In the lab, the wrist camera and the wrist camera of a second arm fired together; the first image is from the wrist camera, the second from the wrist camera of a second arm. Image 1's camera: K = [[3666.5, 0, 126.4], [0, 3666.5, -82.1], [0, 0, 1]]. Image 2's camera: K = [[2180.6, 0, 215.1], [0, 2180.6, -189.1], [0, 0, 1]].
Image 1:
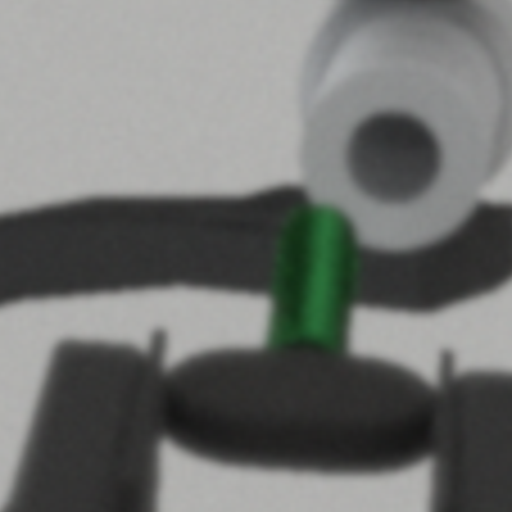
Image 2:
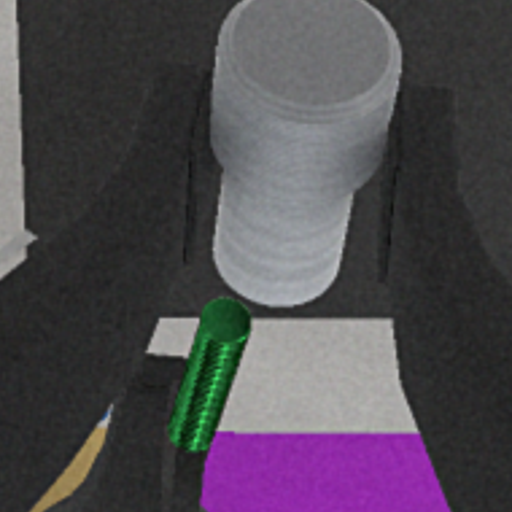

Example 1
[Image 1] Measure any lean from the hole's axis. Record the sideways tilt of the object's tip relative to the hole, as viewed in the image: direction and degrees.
Left, 3.2°

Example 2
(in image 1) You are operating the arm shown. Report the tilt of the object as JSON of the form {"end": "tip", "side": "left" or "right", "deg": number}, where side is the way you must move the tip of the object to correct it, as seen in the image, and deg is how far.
{"end": "tip", "side": "right", "deg": 3.2}

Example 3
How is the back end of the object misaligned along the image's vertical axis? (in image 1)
Tilted down

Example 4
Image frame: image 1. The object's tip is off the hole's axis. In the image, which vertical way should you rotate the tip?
Down

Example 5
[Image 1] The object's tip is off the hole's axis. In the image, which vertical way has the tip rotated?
Up

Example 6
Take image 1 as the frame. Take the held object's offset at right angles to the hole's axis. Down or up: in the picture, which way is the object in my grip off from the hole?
down

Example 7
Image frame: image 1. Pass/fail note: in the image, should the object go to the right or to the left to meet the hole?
To the right

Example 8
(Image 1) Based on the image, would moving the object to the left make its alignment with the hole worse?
Yes
